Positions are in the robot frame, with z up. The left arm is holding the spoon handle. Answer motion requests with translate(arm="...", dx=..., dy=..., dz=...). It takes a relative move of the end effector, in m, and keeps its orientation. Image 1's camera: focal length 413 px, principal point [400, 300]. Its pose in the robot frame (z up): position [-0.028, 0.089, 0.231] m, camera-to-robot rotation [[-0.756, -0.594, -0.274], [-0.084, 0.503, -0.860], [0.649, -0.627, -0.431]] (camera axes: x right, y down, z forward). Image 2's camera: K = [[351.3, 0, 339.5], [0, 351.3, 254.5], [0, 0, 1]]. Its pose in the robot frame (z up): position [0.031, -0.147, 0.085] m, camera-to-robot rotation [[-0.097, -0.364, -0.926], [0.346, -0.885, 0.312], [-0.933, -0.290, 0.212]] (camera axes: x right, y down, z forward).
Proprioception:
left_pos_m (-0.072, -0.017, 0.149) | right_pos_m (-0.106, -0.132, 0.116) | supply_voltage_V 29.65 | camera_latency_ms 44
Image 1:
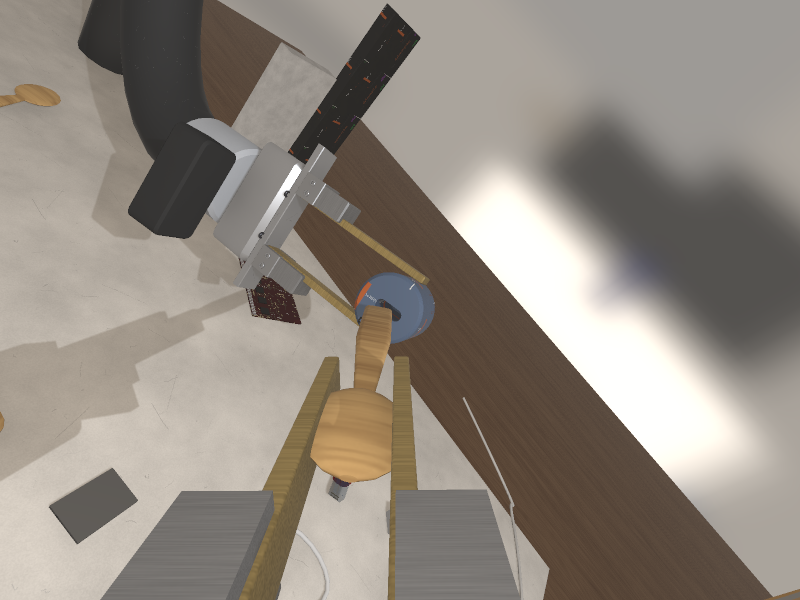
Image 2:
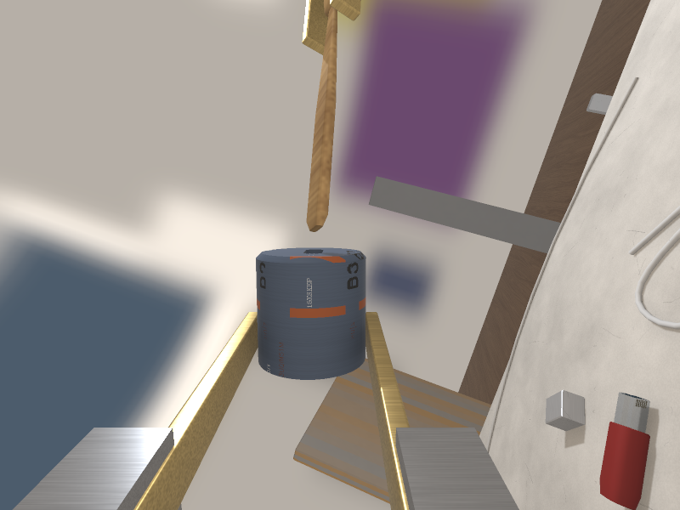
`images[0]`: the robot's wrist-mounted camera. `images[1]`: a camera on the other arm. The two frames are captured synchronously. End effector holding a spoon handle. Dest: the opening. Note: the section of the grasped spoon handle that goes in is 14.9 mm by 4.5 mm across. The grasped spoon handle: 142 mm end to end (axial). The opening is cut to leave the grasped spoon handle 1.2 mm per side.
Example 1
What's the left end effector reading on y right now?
-0.017 m

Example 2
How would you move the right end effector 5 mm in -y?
translate(arm="right", dx=0.000, dy=-0.005, dz=0.000)

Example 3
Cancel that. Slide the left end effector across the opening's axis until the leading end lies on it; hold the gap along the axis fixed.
translate(arm="left", dx=-0.002, dy=0.001, dz=0.002)
